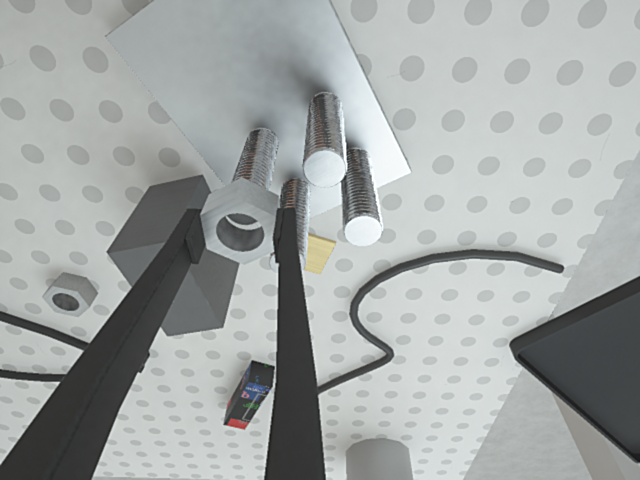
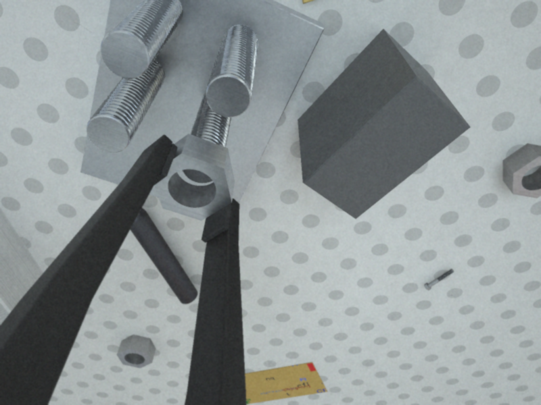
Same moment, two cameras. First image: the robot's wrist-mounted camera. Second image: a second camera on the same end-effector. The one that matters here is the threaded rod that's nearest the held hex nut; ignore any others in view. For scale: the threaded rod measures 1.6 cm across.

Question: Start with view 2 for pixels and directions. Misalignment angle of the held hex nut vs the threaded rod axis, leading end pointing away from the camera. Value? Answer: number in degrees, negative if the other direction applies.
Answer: 0
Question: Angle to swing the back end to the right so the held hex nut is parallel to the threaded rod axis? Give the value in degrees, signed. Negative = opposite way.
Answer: 0
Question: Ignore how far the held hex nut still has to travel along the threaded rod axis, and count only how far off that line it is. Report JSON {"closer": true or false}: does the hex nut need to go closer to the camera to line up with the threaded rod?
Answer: {"closer": false}
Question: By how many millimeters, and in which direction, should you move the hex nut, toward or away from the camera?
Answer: 1 mm away from the camera
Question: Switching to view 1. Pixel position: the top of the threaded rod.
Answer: [243, 209]
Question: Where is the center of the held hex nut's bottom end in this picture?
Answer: [246, 211]
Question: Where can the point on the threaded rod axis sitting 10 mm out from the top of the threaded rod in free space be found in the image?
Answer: [239, 225]
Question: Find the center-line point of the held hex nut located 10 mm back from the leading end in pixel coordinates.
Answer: [241, 227]
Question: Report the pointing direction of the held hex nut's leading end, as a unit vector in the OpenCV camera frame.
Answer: [0.02, -0.61, 0.79]
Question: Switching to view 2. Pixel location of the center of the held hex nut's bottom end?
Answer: [198, 167]
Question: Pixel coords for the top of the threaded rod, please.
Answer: [200, 167]
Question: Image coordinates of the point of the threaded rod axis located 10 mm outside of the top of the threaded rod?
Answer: [196, 183]
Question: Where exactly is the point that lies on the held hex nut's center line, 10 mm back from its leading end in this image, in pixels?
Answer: [193, 183]
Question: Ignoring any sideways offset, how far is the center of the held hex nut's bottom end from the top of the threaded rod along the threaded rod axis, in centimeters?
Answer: 0.1 cm
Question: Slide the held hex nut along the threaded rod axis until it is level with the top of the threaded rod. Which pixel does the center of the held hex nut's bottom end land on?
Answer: [198, 165]
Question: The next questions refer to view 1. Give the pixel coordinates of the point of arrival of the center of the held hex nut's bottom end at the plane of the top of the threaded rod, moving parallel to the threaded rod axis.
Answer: [246, 209]
